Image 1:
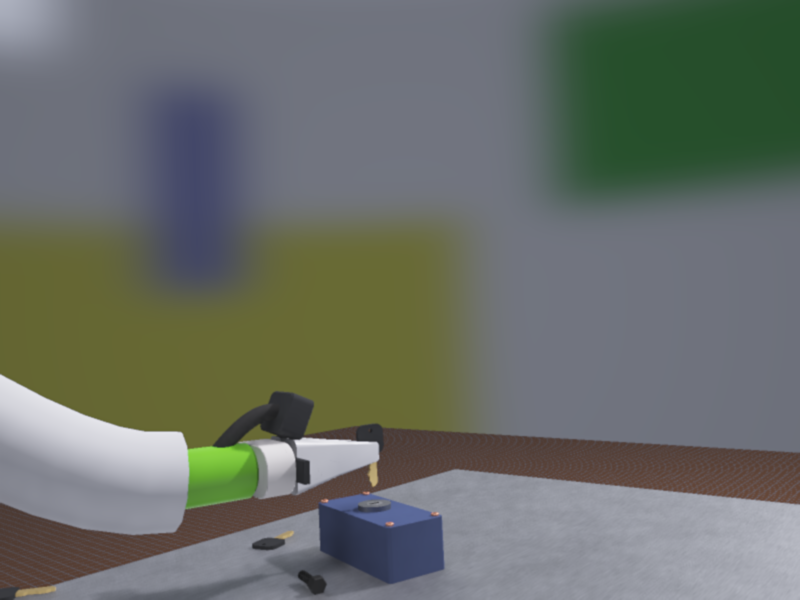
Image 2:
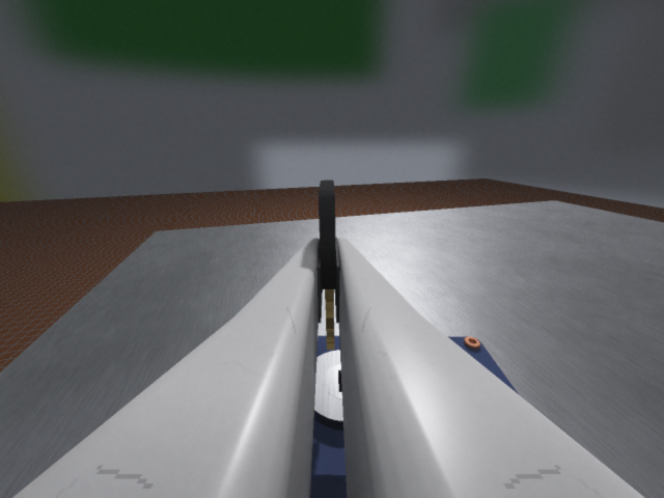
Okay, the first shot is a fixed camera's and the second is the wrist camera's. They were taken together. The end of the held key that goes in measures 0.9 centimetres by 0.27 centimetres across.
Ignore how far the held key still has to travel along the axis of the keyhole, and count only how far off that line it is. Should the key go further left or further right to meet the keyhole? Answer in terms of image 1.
right
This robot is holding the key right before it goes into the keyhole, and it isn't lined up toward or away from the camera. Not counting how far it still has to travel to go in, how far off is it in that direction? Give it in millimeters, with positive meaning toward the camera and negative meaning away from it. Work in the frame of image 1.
-5 mm
